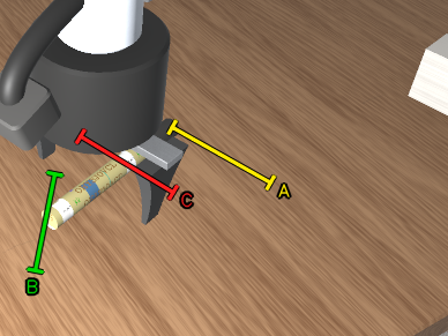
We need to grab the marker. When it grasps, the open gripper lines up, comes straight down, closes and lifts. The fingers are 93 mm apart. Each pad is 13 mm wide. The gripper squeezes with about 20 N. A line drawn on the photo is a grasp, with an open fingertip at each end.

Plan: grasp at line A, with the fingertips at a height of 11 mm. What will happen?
A finger hits the marker on the way in.
